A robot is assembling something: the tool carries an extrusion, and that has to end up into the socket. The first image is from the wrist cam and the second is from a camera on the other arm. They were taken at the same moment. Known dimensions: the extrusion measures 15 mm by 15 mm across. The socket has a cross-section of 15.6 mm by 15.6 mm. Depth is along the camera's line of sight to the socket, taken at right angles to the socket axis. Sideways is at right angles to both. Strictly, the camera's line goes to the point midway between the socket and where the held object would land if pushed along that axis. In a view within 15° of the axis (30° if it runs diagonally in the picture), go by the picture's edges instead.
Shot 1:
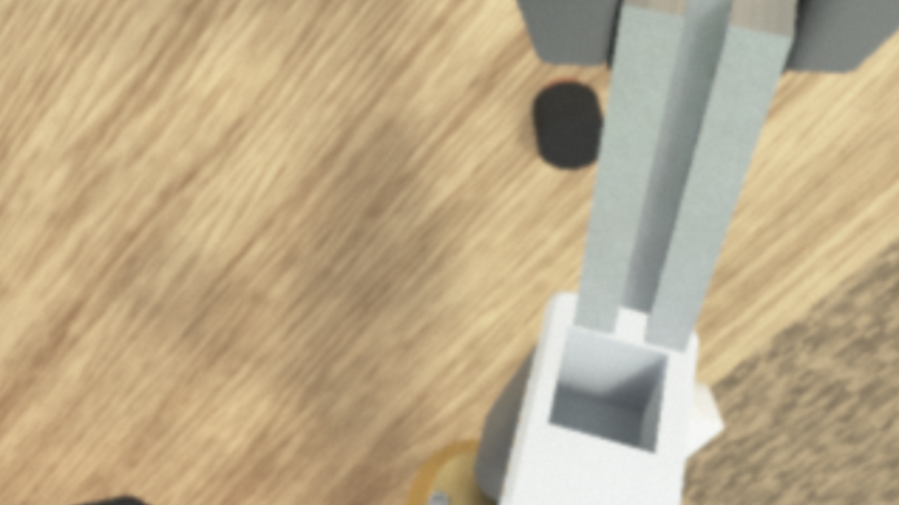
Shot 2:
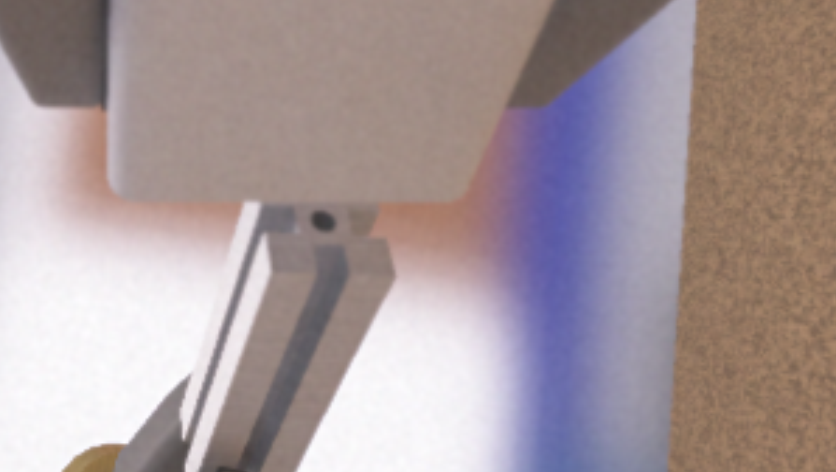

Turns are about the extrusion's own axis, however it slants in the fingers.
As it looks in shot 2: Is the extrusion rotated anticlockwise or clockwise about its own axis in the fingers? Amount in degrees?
Anticlockwise, 13°
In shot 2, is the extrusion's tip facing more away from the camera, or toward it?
Toward
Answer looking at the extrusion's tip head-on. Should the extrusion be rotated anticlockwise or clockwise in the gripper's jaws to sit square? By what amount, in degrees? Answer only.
Clockwise, 13°
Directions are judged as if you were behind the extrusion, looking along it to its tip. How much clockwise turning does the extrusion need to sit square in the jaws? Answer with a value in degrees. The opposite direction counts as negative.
-13
